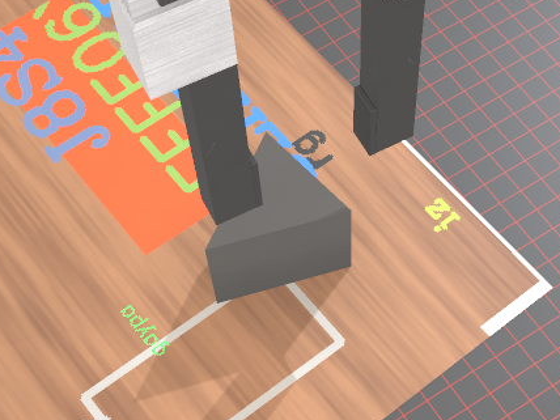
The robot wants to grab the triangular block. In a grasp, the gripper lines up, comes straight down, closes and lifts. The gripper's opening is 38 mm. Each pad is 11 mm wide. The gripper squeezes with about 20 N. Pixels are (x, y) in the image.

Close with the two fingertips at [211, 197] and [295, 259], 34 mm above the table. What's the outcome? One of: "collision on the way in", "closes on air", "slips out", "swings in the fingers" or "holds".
holds
